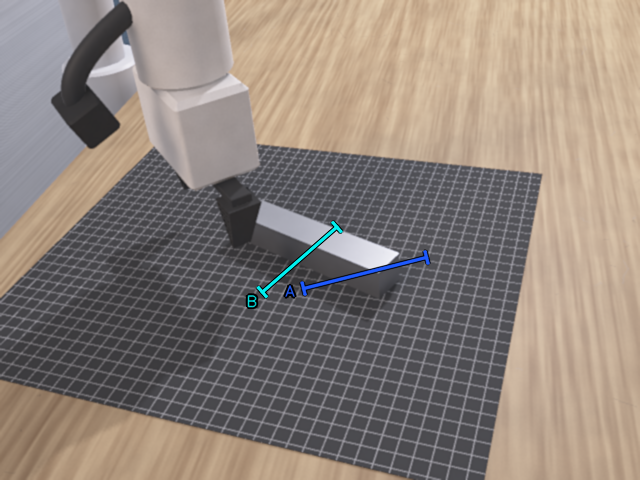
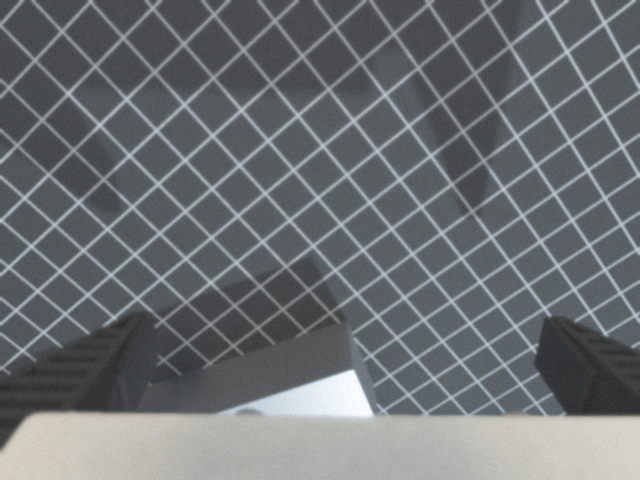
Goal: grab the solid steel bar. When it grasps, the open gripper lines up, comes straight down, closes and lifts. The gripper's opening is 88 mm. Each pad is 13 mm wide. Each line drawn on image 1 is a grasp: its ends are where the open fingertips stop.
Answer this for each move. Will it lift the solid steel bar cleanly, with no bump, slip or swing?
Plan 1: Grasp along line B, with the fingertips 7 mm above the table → Yes
